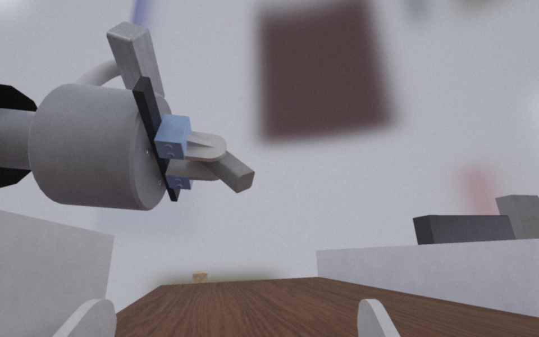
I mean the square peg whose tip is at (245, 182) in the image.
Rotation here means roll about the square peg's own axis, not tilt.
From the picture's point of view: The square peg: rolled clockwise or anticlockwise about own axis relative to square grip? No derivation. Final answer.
clockwise

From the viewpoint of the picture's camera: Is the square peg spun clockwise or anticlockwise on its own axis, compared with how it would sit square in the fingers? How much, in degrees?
19 deg clockwise
